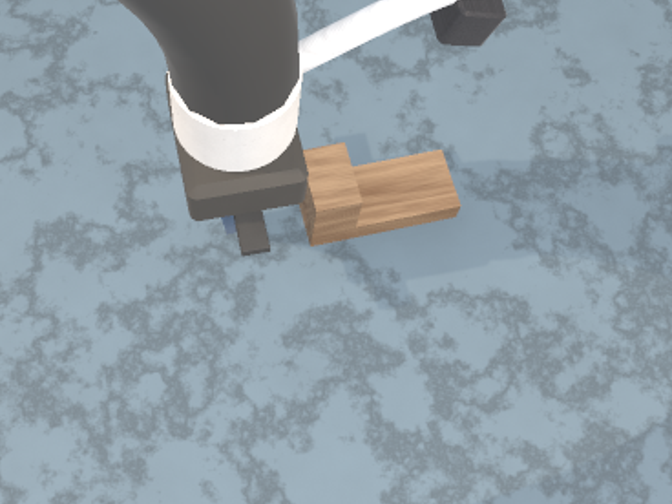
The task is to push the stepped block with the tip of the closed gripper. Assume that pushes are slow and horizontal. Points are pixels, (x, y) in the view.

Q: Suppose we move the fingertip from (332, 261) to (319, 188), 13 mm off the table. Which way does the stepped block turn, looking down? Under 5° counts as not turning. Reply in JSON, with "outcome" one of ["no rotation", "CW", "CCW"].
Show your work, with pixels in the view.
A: In the view, it goes mostly up.
The center of mass is at (358, 194). Projected to the push's height, it's at (357, 198).
The push's line passes left of the center of mass.
Pushing up, left of the center of mass, turns it clockwise.
Answer: {"outcome": "CW"}
